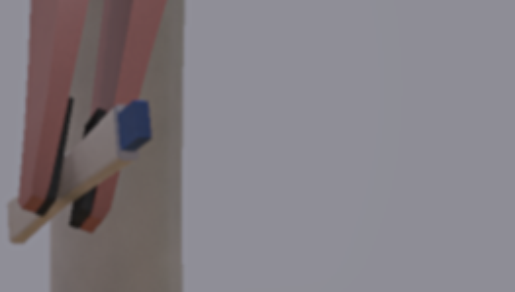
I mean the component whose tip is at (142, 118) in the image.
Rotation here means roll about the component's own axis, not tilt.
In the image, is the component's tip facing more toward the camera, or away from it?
toward
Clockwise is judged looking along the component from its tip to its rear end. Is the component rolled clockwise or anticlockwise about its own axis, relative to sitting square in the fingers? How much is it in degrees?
18° anticlockwise
